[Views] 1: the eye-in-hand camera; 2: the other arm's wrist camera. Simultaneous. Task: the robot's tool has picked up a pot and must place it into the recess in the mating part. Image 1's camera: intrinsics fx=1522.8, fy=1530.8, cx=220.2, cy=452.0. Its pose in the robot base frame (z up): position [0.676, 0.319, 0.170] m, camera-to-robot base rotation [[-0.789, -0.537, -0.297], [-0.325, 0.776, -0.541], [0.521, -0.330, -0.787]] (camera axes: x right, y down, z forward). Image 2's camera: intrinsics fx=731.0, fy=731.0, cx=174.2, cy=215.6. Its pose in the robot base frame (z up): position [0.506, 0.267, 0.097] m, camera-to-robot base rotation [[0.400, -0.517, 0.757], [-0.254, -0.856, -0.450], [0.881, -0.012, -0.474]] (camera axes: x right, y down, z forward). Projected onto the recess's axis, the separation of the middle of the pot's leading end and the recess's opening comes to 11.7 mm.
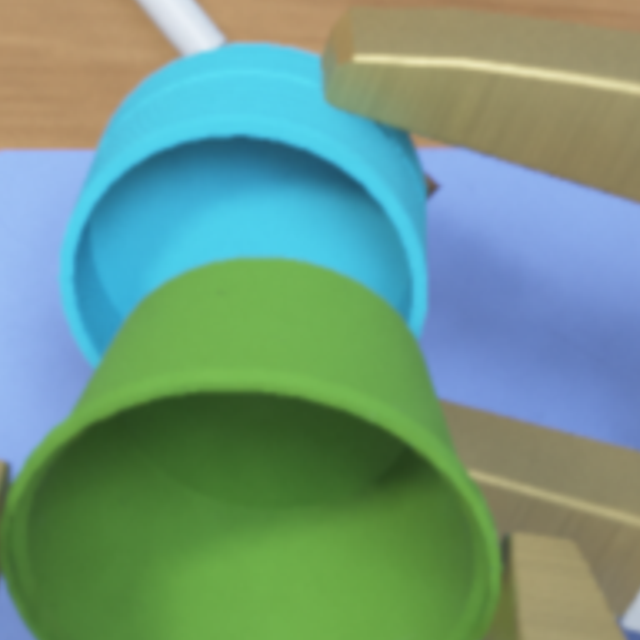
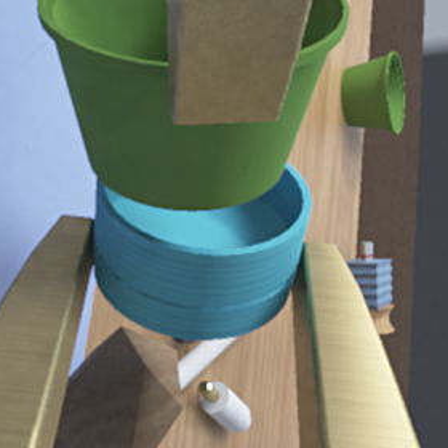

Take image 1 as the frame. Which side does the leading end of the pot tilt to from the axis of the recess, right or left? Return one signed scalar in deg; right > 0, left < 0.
-1
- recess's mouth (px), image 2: [204, 185]

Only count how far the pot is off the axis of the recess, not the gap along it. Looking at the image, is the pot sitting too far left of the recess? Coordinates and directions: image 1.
No

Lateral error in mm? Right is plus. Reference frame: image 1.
5.1 mm
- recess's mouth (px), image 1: [241, 293]

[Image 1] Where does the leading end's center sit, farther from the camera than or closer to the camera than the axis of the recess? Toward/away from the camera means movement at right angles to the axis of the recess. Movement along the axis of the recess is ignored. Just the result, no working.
farther
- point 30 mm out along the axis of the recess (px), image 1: [214, 436]
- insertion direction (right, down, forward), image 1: [0.11, -0.60, 0.80]

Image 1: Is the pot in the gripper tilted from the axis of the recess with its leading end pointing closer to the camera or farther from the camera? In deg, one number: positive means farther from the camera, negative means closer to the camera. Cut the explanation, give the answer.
-4

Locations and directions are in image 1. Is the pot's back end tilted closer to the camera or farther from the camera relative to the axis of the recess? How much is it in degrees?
farther, 4°
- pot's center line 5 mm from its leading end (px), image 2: [187, 128]
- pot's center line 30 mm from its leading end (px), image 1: [247, 570]
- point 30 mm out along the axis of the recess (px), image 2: [222, 54]
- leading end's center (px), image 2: [186, 150]
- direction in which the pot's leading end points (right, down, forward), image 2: [-0.03, 0.78, 0.62]
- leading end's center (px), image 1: [267, 391]
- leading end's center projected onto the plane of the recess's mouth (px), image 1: [275, 338]
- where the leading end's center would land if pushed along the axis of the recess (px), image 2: [180, 199]
